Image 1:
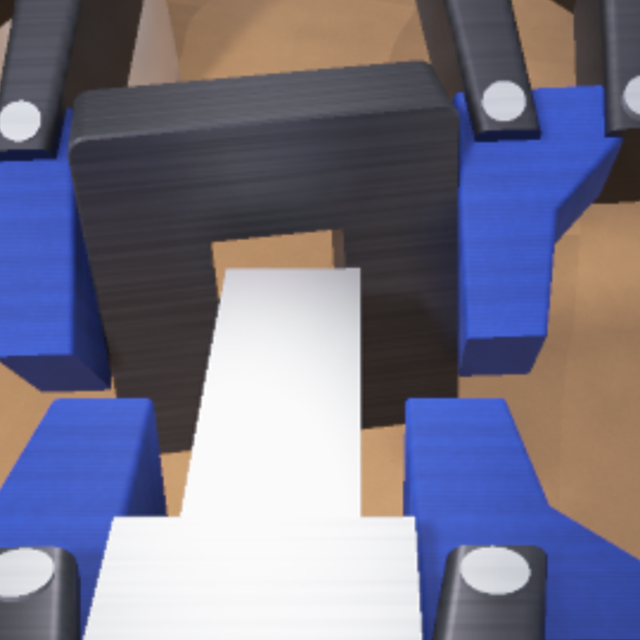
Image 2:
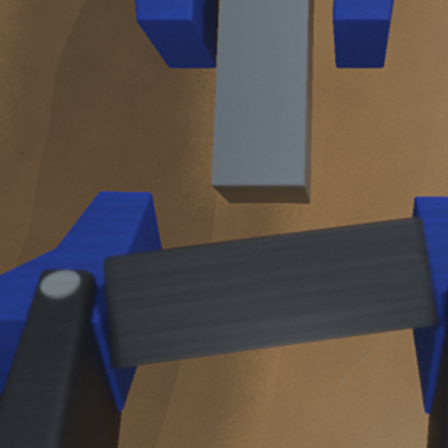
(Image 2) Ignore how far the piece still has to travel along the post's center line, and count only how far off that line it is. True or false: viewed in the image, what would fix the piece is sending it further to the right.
False

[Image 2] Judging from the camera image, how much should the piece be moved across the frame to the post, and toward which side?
2.1 mm toward the left

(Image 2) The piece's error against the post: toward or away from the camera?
Away

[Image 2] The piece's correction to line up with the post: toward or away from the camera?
Toward

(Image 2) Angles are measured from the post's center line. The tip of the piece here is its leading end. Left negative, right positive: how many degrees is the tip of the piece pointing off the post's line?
-8°

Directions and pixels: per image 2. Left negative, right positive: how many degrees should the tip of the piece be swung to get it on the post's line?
8°
